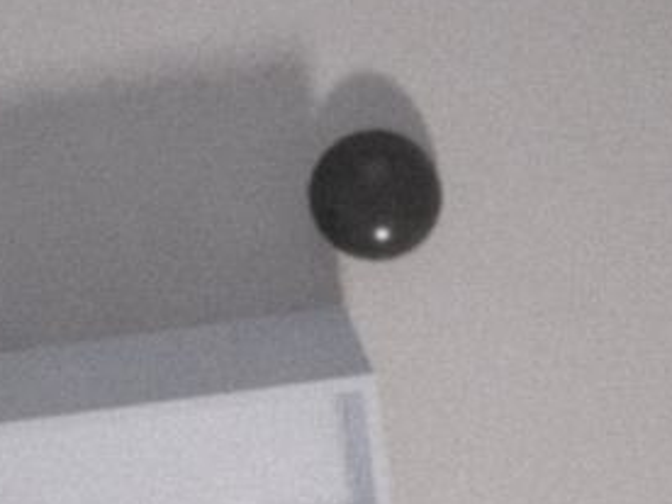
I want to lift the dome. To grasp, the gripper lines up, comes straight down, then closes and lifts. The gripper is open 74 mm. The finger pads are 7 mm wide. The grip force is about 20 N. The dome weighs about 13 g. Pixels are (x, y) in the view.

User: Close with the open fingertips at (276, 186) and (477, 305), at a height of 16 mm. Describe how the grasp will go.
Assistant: It slips out as the fingers close.
